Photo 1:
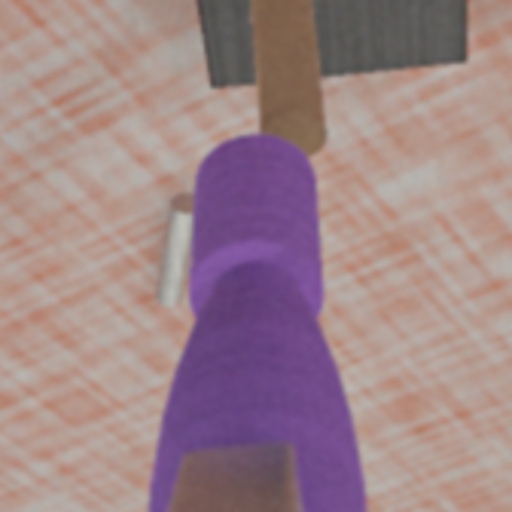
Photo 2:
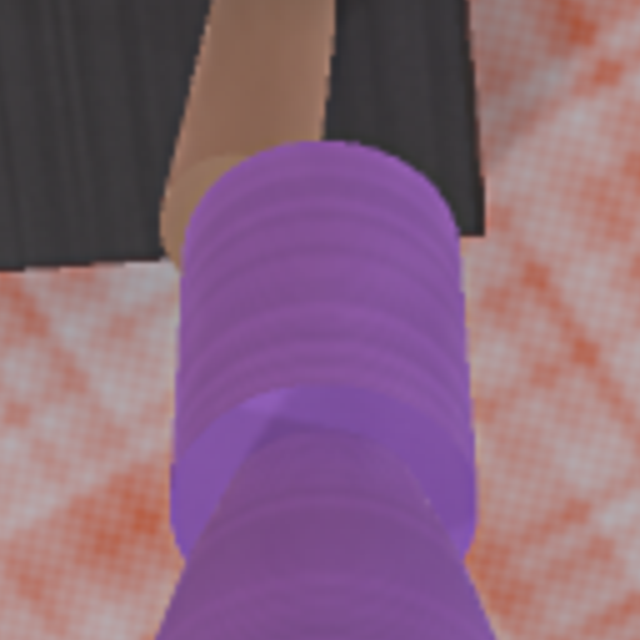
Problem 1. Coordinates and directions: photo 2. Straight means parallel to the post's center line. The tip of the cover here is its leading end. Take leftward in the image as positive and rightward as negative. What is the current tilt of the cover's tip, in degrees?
4°
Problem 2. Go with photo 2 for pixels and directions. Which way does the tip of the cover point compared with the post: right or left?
Left
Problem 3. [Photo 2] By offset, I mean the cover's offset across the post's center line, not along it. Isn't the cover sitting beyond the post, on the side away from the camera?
No
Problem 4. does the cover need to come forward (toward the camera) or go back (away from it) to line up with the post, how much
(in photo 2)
back, 2 mm
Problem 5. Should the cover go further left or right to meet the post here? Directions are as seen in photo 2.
left
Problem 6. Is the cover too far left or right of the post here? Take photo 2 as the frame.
right
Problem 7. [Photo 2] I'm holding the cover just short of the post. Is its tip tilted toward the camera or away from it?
Toward the camera.
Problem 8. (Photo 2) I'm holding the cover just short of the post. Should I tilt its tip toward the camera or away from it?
Away from the camera.
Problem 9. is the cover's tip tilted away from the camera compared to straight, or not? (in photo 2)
no
